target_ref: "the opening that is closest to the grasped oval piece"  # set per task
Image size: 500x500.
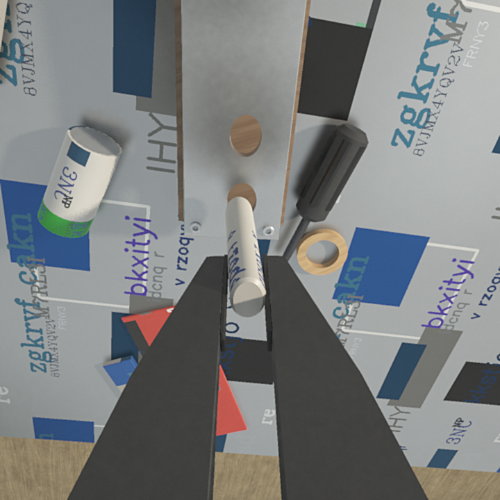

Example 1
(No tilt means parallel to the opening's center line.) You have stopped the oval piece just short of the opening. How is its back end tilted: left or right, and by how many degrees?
Right, 2°

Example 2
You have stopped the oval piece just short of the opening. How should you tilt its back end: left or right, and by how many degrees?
Left, 2°

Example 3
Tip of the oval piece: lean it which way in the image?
Right

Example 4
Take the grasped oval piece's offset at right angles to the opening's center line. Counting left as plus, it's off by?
1 mm

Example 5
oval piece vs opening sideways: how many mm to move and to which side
1 mm, right

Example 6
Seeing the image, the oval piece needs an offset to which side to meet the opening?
The right

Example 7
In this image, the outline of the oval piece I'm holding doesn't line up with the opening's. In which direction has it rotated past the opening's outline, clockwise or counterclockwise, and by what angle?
Counterclockwise, 4°.
